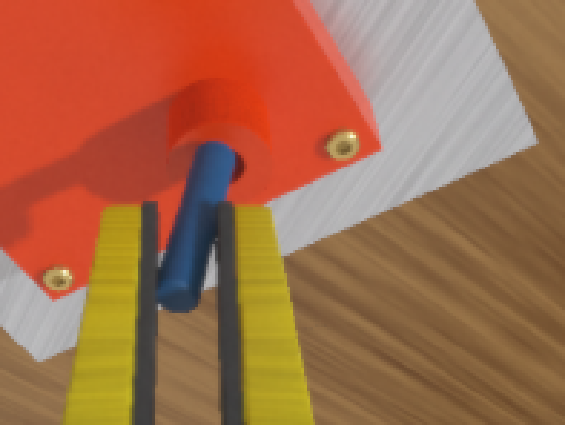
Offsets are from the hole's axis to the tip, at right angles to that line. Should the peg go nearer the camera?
No

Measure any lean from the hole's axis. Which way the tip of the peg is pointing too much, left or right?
It points too much to the right.
